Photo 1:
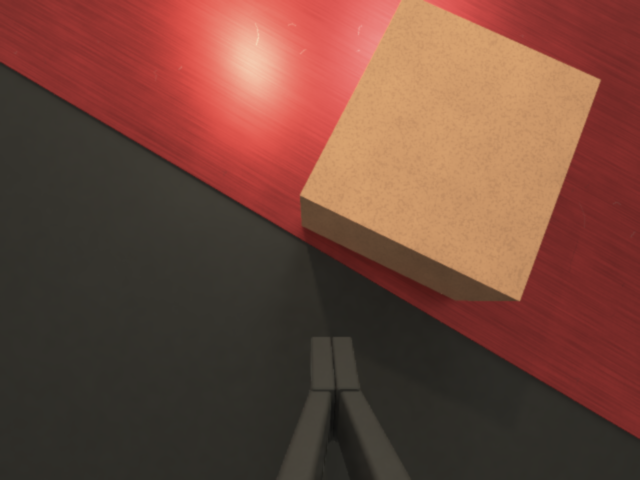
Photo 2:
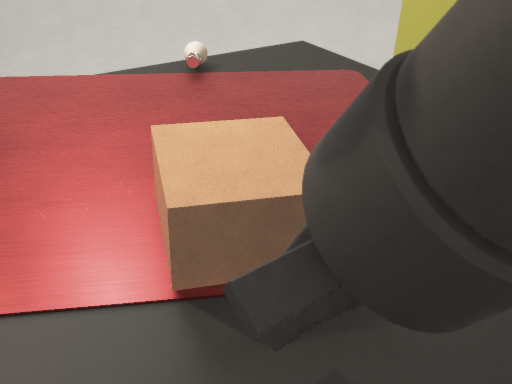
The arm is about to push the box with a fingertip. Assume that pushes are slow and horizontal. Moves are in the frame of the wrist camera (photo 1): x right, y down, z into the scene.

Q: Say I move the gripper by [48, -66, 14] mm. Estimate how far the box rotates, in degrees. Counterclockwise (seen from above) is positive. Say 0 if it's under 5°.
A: 15

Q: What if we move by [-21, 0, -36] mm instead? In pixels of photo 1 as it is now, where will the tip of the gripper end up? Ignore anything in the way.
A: [265, 404]

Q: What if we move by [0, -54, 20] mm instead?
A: [328, 231]

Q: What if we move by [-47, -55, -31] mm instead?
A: [184, 224]

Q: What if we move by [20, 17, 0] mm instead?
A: [377, 404]

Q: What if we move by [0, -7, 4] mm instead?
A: [329, 341]
